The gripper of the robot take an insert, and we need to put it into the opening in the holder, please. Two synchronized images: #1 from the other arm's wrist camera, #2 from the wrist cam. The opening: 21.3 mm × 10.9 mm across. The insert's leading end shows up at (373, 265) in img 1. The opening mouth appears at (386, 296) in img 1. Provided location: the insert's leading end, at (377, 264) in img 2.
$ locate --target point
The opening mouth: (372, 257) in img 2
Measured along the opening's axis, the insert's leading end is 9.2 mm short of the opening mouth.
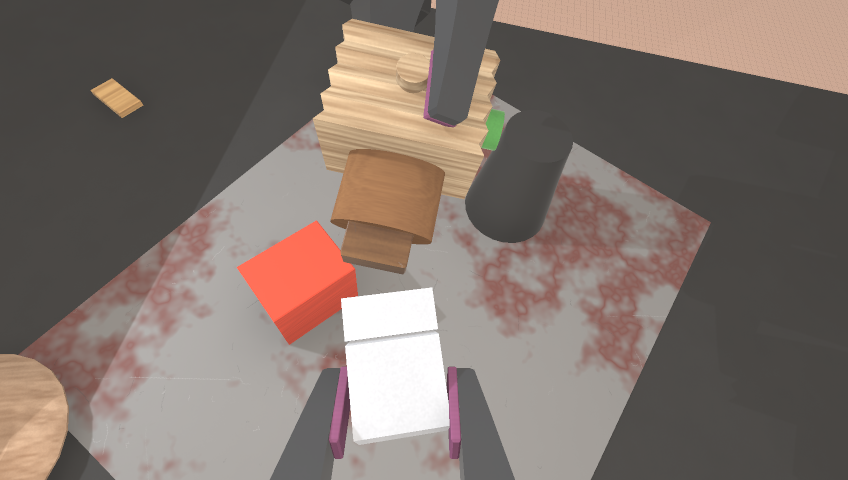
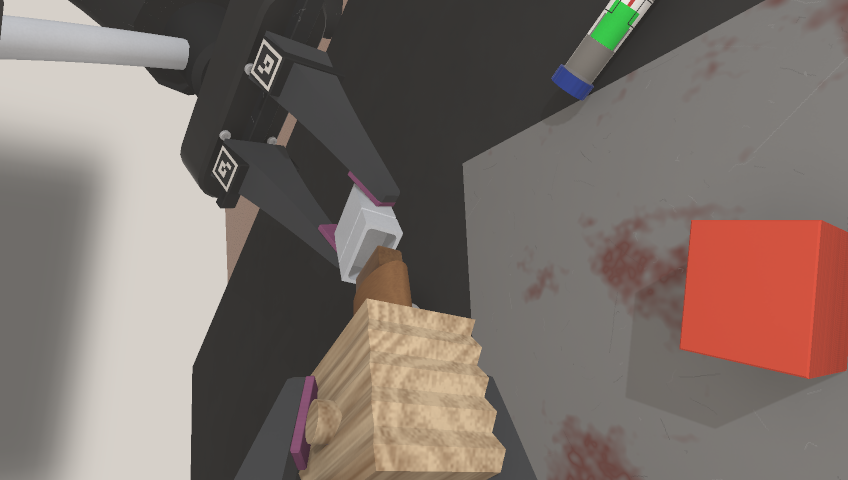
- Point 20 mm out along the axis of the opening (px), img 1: (379, 228)
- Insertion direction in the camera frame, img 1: [0.14, 0.96, -0.26]
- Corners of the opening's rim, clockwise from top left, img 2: (368, 227), (397, 235), (375, 284), (346, 278)
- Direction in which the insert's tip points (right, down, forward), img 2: [-0.12, -0.74, 0.66]
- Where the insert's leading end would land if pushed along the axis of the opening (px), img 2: (373, 250)
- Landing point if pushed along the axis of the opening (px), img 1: (376, 297)
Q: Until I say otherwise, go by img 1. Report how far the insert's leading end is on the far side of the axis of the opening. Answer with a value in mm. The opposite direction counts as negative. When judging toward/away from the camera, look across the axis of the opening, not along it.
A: -1
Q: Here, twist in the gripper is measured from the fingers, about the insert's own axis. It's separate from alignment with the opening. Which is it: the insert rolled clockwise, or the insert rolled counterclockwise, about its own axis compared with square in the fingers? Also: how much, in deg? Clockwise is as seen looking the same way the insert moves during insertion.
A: 28° clockwise
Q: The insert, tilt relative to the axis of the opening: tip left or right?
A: Left
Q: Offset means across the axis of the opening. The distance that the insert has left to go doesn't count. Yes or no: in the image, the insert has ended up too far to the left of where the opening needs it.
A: Yes
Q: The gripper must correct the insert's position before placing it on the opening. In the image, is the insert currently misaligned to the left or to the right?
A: To the left
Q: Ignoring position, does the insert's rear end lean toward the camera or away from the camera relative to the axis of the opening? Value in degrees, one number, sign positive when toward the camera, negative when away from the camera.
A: -2
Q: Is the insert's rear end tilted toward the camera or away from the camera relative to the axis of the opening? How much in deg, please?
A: 2° away
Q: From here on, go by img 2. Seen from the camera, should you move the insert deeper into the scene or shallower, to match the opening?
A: Deeper
